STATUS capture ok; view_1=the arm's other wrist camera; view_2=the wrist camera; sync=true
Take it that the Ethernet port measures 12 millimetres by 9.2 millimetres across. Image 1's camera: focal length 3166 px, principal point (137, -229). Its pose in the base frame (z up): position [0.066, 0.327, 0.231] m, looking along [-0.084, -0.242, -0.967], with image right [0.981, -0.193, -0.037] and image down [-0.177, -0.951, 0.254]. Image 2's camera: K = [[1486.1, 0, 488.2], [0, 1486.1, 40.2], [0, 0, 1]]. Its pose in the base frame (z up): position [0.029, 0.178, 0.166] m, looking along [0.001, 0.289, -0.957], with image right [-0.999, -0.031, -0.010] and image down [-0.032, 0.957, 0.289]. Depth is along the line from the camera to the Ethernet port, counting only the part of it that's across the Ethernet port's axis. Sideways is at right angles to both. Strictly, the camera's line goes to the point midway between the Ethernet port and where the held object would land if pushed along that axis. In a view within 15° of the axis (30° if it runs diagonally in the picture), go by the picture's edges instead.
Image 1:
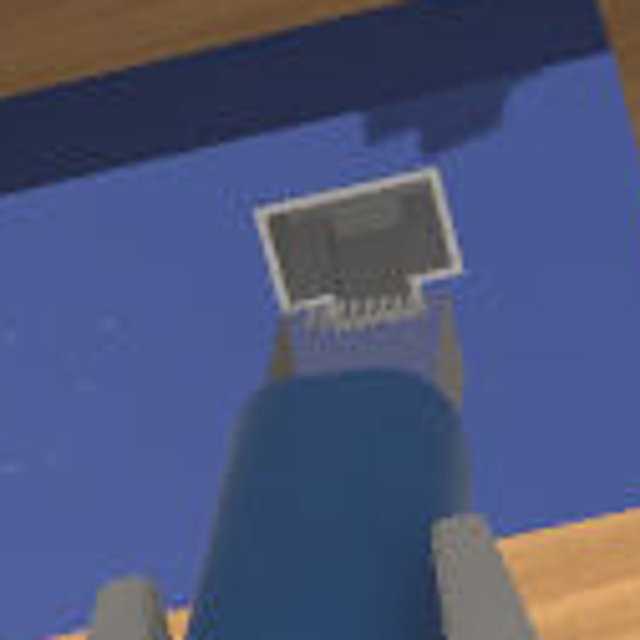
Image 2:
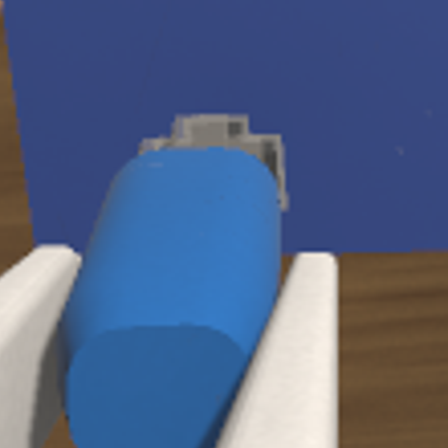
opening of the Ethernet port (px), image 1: (359, 241)
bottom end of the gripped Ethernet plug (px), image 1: (373, 337)
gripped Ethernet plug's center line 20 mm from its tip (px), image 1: (346, 499)
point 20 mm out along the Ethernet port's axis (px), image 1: (368, 362)
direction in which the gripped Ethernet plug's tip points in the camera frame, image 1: [0.16, -0.35, 0.92]
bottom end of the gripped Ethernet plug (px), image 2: (204, 167)
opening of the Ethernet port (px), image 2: (220, 173)
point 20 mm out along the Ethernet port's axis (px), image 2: (181, 255)
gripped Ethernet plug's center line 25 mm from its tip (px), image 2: (187, 257)
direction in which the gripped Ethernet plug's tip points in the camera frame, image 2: [-0.13, -0.22, 0.97]
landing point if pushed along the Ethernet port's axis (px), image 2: (219, 139)
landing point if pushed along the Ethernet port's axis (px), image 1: (369, 290)
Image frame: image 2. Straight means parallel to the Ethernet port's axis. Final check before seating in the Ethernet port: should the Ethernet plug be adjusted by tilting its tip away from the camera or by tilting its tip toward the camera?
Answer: It should be adjusted by tilting its tip 7° toward the camera.
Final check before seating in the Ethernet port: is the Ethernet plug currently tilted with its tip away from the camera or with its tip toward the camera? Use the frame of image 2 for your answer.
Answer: It is tilted with its tip 7° away from the camera.
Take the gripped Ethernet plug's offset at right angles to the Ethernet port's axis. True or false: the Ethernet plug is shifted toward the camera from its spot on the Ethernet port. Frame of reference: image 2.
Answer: True
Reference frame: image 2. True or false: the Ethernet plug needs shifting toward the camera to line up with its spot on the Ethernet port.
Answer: False
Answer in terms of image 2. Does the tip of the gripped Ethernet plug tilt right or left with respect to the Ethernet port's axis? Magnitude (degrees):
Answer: left, 5 degrees
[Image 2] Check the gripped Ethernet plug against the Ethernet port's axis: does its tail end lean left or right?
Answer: right
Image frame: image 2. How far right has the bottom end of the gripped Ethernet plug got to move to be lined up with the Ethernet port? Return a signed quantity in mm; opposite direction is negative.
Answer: 1.8
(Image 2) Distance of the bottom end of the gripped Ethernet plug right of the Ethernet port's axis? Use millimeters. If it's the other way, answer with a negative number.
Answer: -1.8
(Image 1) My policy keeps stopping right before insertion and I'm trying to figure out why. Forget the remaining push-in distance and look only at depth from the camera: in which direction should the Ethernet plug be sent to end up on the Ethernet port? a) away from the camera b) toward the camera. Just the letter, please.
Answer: b
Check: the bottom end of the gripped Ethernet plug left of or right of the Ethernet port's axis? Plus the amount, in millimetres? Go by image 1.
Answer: right, 0.5 mm
